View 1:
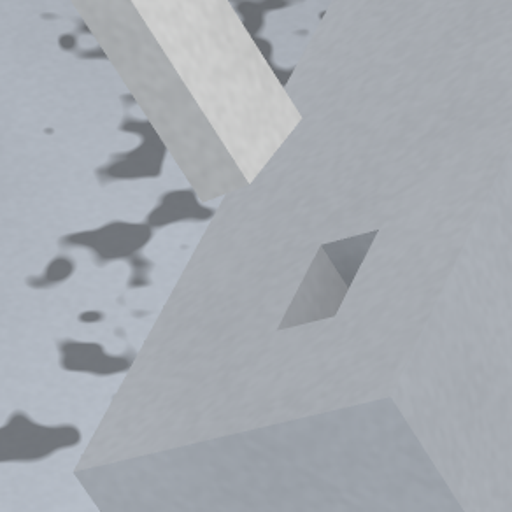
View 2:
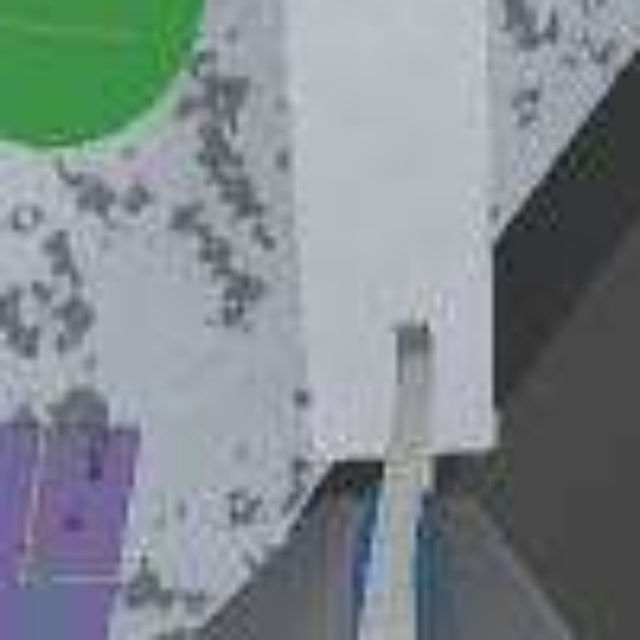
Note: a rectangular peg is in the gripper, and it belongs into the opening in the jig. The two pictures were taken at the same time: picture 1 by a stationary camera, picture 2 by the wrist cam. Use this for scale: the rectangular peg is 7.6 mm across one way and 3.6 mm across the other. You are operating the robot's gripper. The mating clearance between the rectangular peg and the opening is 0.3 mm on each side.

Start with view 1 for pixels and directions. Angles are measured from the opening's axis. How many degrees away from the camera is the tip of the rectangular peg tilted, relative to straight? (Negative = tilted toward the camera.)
-9°
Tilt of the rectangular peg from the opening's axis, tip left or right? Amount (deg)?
0°
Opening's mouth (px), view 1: (327, 280)
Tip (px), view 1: (252, 160)
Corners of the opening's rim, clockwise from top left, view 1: (320, 244), (378, 229), (334, 316), (276, 330)
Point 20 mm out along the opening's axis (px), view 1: (155, 11)
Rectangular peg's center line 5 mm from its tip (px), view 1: (206, 88)
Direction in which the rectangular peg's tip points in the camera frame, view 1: [0.51, 0.77, 0.37]
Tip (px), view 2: (419, 385)
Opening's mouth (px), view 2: (413, 353)
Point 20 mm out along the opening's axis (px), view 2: (425, 427)
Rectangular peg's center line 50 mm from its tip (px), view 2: (398, 566)
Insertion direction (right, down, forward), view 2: [-0.12, -0.42, 0.90]
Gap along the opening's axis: 9.1 mm
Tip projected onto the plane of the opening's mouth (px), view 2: (414, 353)
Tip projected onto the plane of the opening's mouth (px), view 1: (329, 279)
